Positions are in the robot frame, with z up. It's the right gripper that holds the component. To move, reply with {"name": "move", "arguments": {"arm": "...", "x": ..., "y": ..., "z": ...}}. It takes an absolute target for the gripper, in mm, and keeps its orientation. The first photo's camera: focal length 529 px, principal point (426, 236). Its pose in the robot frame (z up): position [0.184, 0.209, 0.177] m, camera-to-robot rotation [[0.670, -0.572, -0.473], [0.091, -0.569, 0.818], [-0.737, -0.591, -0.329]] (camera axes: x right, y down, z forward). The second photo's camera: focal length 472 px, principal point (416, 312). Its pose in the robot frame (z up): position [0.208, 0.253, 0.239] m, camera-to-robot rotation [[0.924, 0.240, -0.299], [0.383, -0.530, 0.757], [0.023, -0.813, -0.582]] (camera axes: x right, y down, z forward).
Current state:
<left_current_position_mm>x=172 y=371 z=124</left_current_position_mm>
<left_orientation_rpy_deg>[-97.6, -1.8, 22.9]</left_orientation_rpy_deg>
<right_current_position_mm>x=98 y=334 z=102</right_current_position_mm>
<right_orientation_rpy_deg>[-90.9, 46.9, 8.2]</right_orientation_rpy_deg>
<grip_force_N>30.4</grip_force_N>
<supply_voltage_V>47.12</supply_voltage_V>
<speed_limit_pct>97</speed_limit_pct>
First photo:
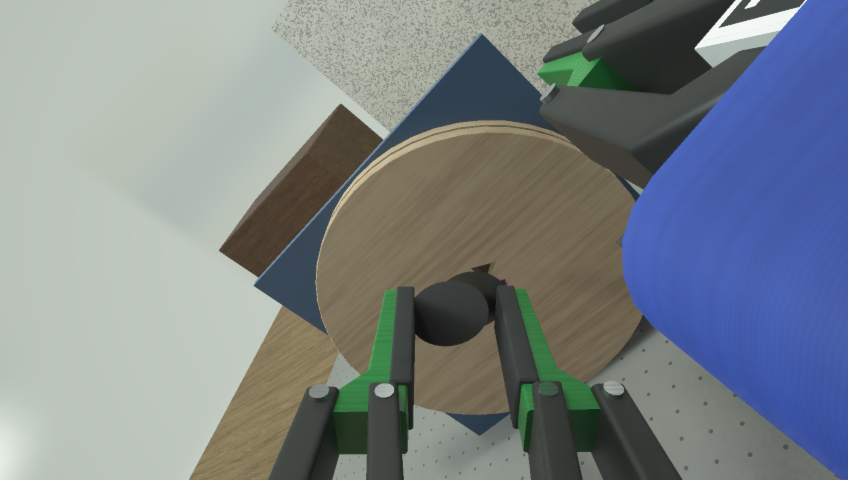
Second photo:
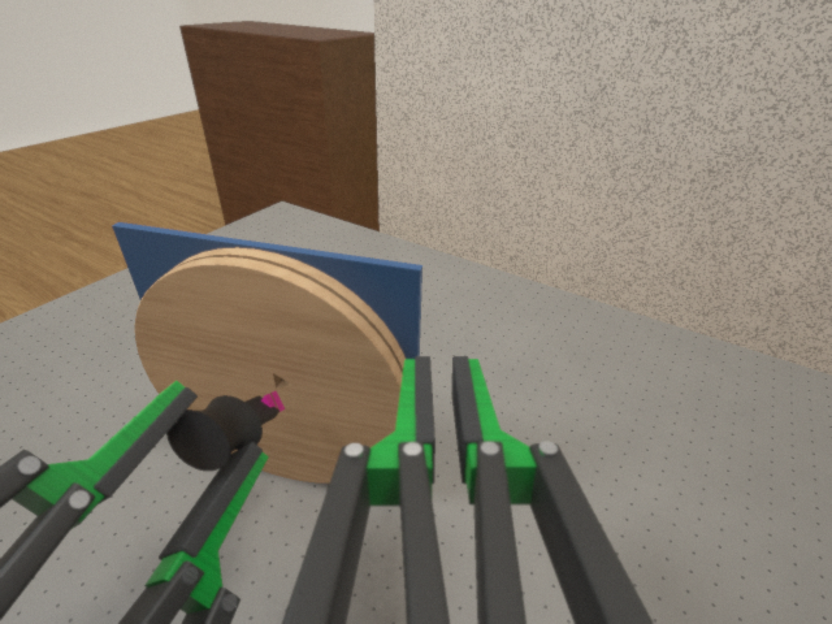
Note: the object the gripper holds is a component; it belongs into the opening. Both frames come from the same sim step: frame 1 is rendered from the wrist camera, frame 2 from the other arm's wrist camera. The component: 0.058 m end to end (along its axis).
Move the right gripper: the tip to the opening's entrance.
{"name": "move", "arguments": {"arm": "right", "x": 94, "y": 343, "z": 105}}
